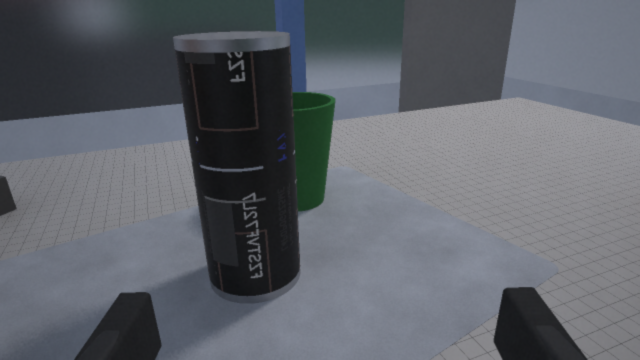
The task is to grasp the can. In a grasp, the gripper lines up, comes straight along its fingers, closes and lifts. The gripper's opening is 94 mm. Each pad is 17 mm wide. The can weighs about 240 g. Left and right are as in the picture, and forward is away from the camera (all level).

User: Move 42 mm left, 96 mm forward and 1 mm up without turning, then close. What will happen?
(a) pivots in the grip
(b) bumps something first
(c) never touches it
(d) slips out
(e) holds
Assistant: d

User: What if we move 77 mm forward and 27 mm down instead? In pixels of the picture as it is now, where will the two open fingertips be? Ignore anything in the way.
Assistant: (225, 249) and (424, 246)

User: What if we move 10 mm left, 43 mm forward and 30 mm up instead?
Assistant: (156, 163) and (431, 158)

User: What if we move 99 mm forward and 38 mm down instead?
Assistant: (236, 243) and (412, 241)
